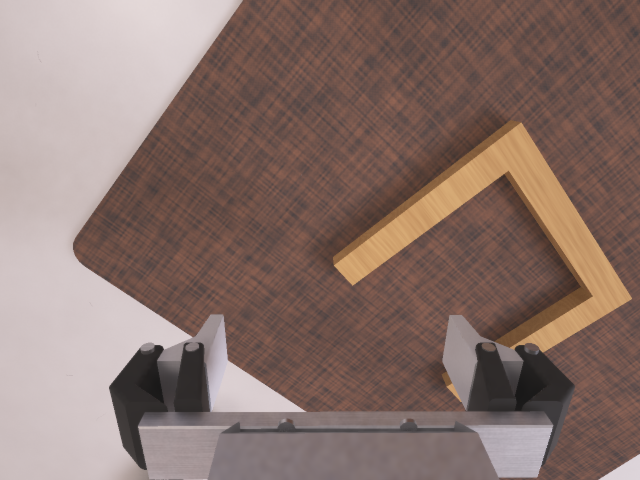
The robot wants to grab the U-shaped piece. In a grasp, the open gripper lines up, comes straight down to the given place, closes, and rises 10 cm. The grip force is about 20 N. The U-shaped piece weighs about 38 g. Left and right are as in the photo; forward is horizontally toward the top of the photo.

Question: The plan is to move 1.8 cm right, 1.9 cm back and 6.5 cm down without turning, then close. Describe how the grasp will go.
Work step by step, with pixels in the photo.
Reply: Open fingertips: (281, 298) and (437, 298)
Their height above the table: 0.9 cm
Way in: clear.
The fingers overlap it by 0.2 cm from their tips.
They only catch its edge, so the first finger pushes it aside.
Answer: A finger catches its edge, and pushes it aside.
